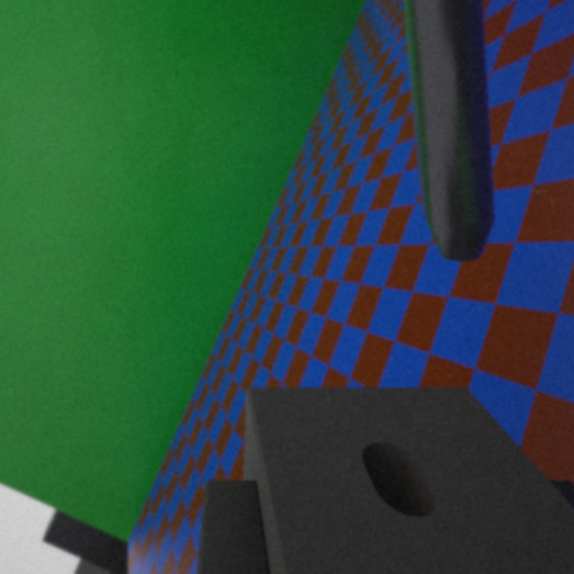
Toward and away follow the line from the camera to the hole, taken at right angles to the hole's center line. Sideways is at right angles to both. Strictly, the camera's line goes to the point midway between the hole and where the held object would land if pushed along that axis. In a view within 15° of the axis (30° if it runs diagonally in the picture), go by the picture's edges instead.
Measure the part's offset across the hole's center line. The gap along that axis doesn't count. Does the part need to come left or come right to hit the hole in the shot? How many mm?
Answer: Left, 2.8 mm

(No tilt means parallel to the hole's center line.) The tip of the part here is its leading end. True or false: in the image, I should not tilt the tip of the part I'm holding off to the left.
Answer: False

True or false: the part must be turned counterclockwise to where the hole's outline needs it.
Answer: True
